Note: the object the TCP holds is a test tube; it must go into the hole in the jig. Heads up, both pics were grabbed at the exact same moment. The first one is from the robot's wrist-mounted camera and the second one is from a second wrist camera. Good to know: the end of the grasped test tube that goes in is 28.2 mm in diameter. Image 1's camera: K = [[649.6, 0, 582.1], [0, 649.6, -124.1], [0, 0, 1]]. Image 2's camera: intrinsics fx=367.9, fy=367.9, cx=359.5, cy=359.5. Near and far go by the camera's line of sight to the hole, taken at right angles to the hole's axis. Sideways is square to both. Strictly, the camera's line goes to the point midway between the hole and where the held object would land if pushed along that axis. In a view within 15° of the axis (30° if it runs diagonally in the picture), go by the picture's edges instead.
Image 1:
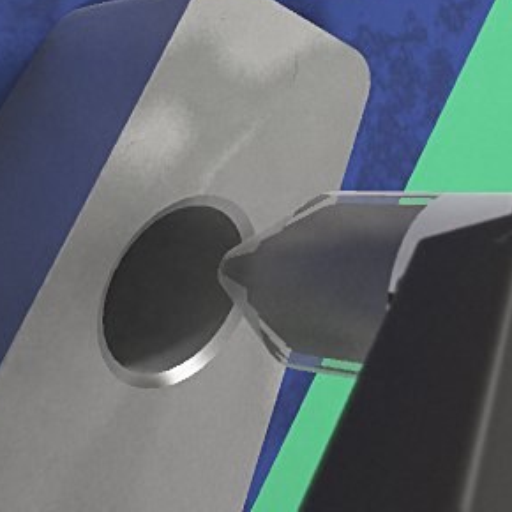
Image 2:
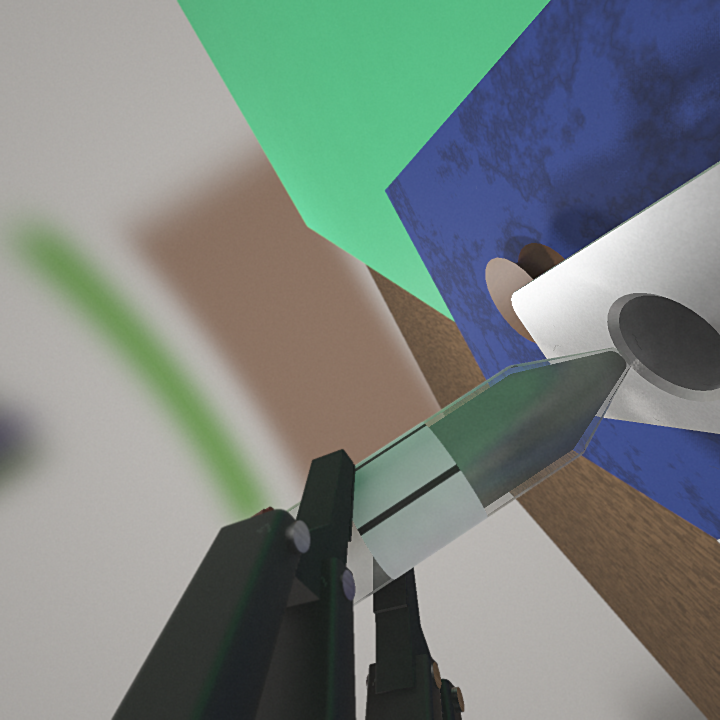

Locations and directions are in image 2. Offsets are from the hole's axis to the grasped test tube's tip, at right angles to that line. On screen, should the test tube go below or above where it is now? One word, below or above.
below
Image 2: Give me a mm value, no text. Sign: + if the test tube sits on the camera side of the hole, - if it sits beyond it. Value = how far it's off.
-3
